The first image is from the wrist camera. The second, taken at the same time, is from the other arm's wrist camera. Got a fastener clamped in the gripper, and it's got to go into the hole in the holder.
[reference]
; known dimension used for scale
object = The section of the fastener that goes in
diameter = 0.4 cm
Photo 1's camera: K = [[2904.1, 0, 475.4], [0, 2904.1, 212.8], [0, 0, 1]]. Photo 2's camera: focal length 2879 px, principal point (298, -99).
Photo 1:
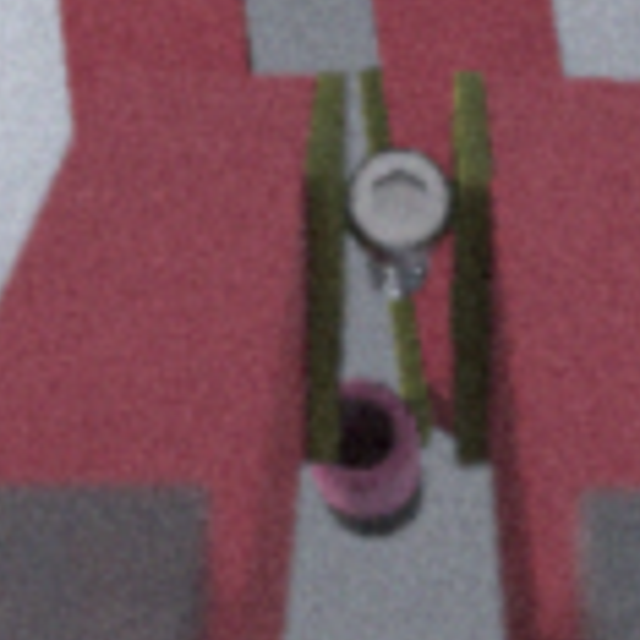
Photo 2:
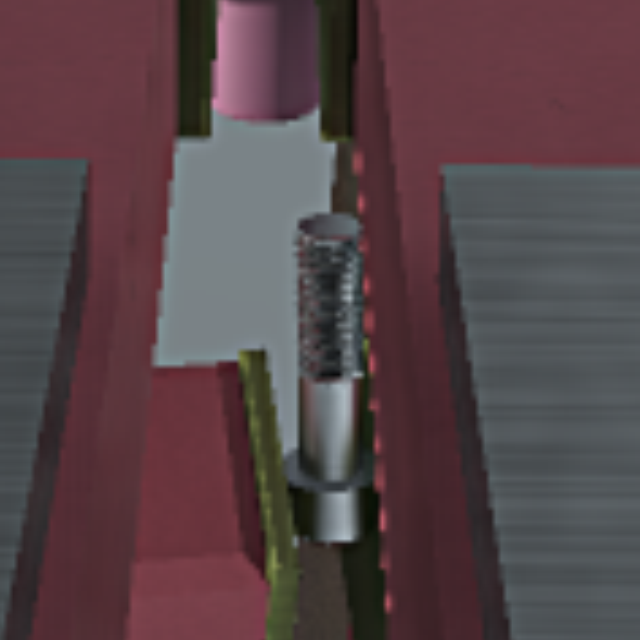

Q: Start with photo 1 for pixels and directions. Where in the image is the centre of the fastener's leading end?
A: (398, 269)

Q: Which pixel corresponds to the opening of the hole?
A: (358, 433)

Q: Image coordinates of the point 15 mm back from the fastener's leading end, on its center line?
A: (398, 216)

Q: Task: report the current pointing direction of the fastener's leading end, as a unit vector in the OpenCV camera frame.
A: [-0.03, 0.22, 0.97]

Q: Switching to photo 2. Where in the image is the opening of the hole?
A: (264, 103)

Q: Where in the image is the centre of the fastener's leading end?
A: (329, 226)

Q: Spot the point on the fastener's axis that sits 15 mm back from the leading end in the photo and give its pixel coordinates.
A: (330, 453)

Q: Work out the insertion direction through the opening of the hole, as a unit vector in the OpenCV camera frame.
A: [0.02, -0.95, -0.30]

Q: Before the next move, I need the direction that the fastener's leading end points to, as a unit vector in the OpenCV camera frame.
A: [-0.01, -0.95, -0.32]

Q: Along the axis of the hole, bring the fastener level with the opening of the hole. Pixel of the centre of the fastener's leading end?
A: (330, 163)

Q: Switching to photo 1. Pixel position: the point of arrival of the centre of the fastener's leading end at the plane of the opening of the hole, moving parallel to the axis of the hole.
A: (400, 282)

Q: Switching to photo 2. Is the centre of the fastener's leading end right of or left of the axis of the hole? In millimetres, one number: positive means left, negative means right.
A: -4.1

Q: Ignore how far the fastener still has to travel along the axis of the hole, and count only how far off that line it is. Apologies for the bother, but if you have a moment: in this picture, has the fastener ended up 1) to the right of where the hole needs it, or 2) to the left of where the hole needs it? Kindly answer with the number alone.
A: 1

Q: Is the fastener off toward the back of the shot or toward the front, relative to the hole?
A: Toward the front

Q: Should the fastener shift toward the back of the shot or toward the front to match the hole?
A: Toward the back

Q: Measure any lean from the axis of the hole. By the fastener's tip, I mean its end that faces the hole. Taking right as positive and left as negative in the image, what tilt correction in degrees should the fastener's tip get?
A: 2°

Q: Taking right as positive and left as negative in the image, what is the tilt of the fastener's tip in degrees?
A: -2°
